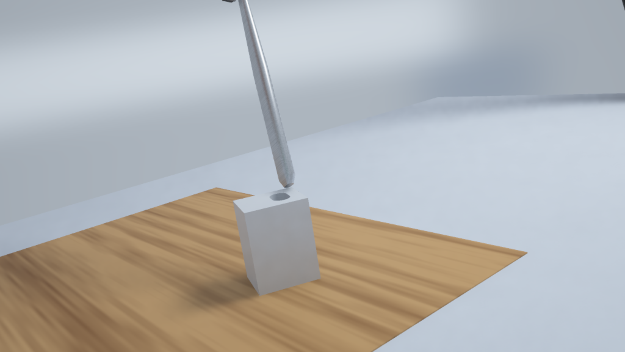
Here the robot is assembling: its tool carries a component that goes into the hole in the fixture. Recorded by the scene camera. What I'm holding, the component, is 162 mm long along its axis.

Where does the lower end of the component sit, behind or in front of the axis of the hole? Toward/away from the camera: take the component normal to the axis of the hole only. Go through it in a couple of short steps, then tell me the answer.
Leading end at (288, 185), hole at (279, 196)
Gap along the axis ≈ 1.8 mm
Pushed straight in, it lands at (289, 189)
Its miss has a component of 5.9 px away from the viewer
Scale that way ≈ 0.55 px/mm
Offset = 5.9 / 0.55 = 10.7 mm
Answer: behind
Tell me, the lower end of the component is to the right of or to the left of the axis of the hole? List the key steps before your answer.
Leading end at (288, 185), hole at (279, 196)
Gap along the axis ≈ 1.8 mm
Pushed straight in, it lands at (289, 189)
Its miss has a component of 11.0 px to the right
Scale that way ≈ 2.13 px/mm
Offset = 11.0 / 2.13 = 5.2 mm
Answer: right
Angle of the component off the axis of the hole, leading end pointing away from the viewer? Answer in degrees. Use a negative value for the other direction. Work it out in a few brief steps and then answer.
If it were straight, the component would be seen about 76° from end-on
It's seen about 106° from end-on
Its top leans 106 - 76 = 30° away from the viewer, so its leading end points toward the viewer
Answer: -30
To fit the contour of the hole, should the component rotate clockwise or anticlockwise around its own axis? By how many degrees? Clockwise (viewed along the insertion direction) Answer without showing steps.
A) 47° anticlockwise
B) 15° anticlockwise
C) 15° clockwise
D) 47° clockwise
C
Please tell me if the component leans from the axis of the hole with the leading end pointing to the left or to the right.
right
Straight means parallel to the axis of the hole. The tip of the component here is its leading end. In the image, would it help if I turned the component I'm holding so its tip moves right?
No
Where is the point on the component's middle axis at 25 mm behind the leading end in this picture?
(277, 137)
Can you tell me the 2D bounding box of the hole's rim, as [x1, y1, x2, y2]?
[269, 192, 290, 200]
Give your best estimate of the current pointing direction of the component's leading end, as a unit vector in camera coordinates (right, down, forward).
[0.24, 0.93, -0.28]
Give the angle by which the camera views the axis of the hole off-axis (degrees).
75
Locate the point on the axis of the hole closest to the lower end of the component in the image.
(279, 193)
